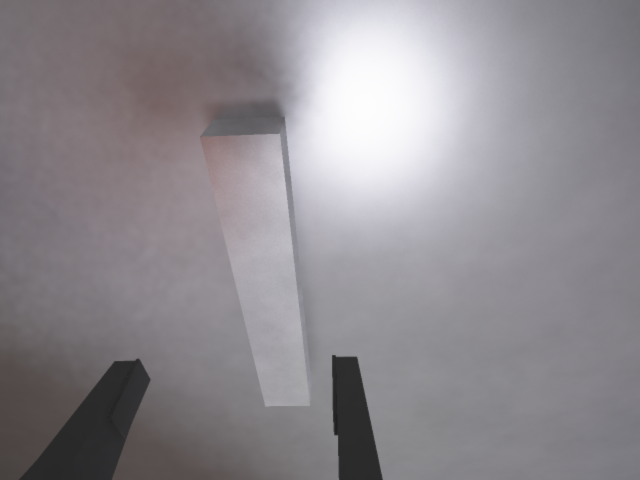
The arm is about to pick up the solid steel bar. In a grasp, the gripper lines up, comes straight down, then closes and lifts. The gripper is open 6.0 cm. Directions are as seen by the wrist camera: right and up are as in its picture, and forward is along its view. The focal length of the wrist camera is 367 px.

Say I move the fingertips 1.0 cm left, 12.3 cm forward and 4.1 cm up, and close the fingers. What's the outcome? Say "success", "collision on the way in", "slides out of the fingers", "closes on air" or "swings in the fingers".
swings in the fingers
